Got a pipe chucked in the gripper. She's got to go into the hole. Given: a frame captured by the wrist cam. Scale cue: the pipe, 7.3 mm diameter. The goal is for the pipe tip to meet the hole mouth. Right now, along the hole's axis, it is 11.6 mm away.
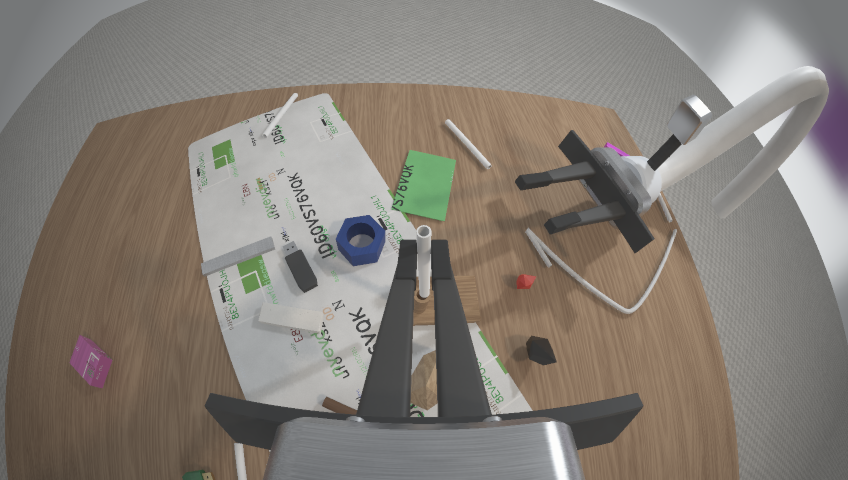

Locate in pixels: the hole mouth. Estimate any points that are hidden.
[422, 294]
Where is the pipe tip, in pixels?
[424, 292]
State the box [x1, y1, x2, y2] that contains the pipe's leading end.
[419, 288, 429, 297]
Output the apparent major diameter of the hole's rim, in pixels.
11 px
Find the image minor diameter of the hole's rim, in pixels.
11 px
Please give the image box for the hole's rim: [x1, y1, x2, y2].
[416, 289, 427, 300]
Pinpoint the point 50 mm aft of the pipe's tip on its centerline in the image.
[424, 263]
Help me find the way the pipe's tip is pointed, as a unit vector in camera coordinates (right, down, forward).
[0.01, 0.49, 0.87]
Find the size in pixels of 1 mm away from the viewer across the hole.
1.2
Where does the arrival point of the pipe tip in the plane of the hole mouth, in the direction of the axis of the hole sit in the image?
[422, 298]
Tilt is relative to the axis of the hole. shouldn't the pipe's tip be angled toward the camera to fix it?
yes
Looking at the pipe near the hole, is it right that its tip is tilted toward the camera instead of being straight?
No
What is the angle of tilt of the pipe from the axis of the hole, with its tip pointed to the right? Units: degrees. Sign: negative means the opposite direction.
7
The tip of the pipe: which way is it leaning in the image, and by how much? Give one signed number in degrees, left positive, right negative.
-7°
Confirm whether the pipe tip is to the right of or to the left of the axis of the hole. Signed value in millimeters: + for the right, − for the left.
1.1
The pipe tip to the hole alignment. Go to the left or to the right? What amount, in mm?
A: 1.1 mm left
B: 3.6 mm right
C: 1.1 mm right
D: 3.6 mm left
A
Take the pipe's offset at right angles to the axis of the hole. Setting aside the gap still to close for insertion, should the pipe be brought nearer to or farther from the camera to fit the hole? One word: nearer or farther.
farther
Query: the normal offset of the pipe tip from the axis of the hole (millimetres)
2.8 mm
